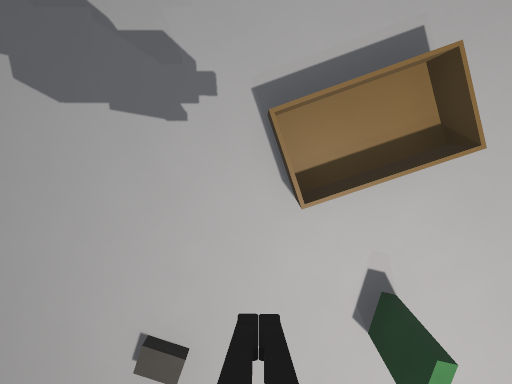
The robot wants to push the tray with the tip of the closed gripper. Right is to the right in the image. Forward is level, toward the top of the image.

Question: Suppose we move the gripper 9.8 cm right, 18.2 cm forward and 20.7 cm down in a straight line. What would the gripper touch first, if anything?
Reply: Nothing
